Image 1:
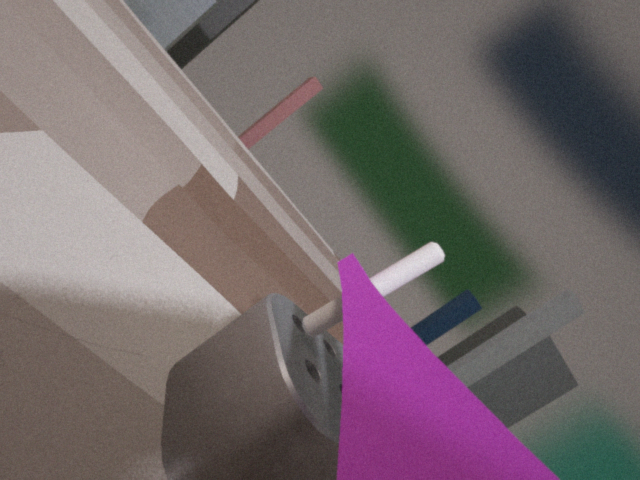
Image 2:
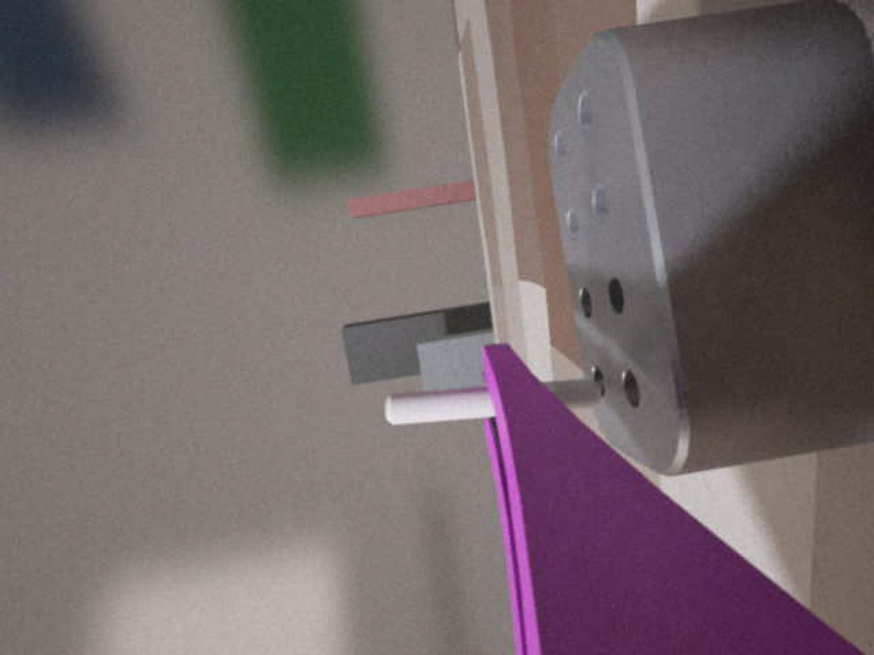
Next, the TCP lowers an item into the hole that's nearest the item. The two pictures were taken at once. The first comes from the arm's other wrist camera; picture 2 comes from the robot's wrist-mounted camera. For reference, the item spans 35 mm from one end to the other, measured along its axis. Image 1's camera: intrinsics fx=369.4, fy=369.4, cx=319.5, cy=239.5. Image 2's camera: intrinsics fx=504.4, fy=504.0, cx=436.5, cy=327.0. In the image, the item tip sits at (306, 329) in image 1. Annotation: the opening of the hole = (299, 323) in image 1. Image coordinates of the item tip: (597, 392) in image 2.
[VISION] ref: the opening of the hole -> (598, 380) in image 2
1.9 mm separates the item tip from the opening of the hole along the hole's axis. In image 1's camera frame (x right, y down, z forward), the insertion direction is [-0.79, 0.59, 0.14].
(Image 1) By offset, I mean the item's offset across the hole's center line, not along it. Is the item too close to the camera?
Yes.

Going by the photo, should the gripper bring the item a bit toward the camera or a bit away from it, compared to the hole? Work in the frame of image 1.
A bit away from the camera, 3.9 mm.

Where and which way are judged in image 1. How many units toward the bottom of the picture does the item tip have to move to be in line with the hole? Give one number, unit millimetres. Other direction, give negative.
-1.9

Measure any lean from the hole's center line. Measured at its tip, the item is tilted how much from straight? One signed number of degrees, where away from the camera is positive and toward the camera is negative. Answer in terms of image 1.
-2.5°

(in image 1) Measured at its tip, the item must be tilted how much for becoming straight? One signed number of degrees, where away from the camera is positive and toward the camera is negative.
+2.5°

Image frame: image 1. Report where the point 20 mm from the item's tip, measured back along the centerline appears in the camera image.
(380, 285)

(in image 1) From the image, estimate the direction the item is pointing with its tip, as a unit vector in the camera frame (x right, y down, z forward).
[-0.84, 0.53, 0.11]

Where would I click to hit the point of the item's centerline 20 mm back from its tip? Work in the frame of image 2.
(479, 401)

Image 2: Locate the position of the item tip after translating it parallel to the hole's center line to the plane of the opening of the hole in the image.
(608, 390)

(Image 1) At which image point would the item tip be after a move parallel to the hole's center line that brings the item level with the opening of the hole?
(299, 333)

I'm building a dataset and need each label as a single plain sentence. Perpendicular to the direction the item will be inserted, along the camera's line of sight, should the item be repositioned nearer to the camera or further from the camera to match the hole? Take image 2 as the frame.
It should be repositioned further from the camera.

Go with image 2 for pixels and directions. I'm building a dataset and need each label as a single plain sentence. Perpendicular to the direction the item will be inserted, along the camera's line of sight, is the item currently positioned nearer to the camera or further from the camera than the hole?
It is positioned nearer to the camera.

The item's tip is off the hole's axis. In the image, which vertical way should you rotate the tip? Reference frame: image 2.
Up

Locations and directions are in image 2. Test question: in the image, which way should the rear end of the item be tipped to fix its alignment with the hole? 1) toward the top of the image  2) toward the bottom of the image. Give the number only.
2

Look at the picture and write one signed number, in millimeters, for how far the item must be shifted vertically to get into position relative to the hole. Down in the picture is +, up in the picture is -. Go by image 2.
-2.0 mm
